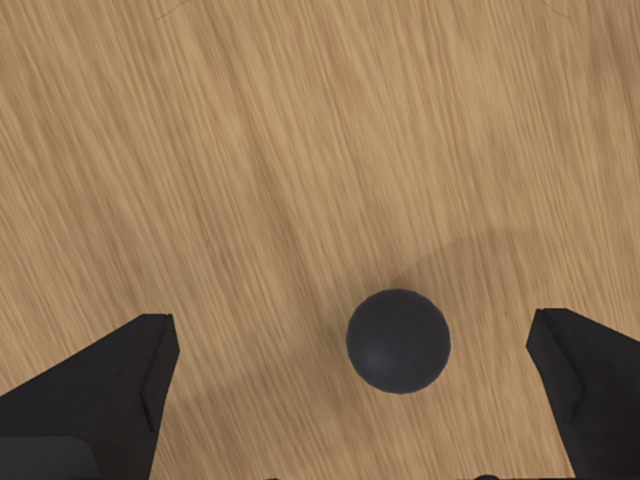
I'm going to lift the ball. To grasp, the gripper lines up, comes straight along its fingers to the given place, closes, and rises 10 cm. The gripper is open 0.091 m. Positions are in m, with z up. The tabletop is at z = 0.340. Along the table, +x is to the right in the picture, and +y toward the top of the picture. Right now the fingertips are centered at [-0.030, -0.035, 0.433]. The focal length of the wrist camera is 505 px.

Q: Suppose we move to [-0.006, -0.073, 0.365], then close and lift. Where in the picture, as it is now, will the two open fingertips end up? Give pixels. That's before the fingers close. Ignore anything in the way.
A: [286, 356] and [509, 352]

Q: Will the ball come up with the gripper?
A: Yes

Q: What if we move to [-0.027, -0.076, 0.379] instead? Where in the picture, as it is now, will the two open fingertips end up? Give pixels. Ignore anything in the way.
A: [229, 378] and [469, 374]

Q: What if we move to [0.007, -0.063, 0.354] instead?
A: [319, 321] and [532, 318]
